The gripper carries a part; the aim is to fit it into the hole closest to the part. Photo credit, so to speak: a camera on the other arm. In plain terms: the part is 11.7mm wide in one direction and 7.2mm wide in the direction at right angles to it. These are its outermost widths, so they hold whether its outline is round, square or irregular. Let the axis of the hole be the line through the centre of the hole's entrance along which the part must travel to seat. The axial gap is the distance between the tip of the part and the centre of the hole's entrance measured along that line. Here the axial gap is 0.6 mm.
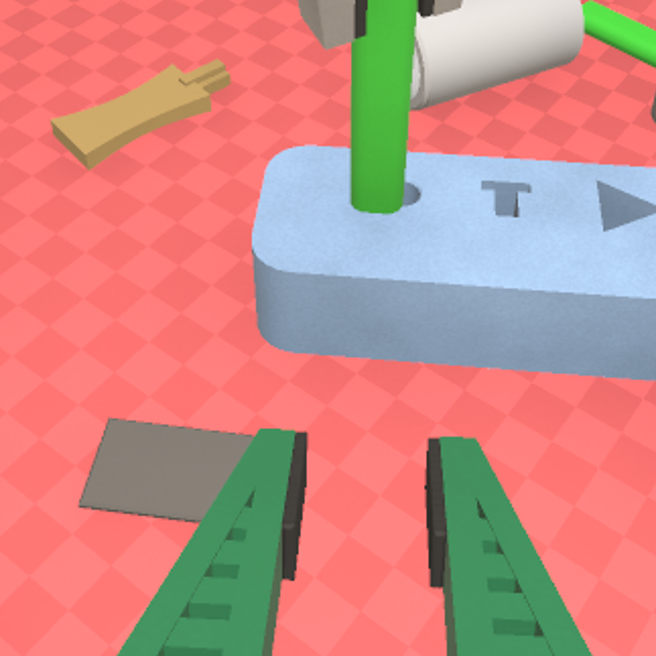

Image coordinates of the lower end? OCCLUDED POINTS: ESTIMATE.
(376, 200)

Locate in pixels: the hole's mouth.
(392, 191)

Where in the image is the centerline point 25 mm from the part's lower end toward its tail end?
(379, 122)

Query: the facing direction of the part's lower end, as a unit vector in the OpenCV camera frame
[0.01, 0.64, 0.77]

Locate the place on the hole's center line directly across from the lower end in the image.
(392, 189)

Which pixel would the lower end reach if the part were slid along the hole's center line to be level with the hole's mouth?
(376, 202)

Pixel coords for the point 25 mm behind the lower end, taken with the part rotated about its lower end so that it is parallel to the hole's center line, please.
(380, 110)

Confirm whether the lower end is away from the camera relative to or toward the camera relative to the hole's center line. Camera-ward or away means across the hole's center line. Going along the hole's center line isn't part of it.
toward

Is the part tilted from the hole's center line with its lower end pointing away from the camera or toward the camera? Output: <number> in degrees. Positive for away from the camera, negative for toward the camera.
8

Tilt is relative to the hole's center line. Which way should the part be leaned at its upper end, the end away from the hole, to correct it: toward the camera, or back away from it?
Back away from it

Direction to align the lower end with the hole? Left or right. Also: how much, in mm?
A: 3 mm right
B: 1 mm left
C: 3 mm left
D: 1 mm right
A

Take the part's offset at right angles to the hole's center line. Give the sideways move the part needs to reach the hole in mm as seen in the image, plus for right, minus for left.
+3 mm
